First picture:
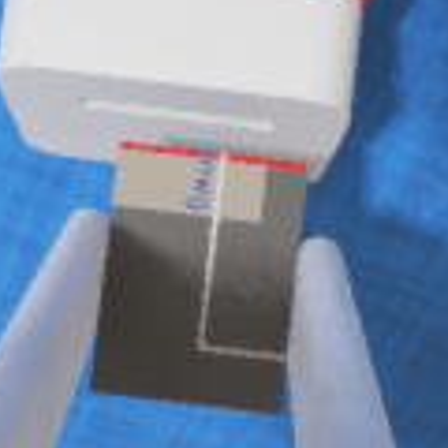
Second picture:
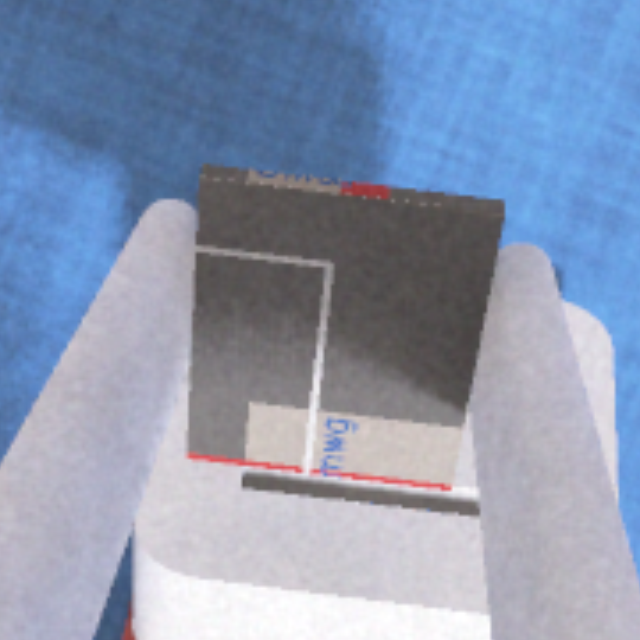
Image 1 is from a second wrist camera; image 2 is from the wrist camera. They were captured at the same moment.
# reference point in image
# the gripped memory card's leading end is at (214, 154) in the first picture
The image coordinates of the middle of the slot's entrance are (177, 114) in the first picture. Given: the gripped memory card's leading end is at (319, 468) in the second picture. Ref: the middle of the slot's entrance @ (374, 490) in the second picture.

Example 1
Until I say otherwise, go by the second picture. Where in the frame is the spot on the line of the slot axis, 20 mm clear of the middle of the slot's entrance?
(399, 334)
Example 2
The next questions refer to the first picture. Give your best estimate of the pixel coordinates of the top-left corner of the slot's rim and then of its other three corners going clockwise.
(81, 99), (273, 123), (271, 129), (83, 106)
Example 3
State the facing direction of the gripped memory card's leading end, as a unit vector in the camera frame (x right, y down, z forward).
[0.12, -0.99, 0.09]
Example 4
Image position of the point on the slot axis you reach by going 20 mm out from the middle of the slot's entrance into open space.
(158, 265)
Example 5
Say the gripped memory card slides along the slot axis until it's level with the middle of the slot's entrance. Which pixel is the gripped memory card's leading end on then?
(219, 113)
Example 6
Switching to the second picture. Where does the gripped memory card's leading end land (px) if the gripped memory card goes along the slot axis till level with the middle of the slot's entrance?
(314, 507)
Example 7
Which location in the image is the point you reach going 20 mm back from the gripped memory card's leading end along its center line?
(339, 302)
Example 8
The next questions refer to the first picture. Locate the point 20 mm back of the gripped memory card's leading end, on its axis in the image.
(195, 309)
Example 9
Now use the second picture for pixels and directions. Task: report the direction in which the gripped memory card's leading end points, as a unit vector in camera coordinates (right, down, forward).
[-0.08, 0.71, 0.70]
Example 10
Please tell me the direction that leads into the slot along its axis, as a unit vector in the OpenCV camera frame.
[-0.08, 0.71, 0.70]
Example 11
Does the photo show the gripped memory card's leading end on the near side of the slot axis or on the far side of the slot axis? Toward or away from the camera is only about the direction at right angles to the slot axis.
near side
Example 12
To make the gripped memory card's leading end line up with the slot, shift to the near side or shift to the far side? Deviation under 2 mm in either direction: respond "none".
far side
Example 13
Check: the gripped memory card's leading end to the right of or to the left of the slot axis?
left
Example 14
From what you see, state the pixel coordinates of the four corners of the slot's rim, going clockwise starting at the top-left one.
(244, 462), (507, 494), (506, 518), (240, 485)
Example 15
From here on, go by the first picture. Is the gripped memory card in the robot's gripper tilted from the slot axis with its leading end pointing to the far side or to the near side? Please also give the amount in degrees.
0°
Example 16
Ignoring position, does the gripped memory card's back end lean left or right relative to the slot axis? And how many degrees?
0°
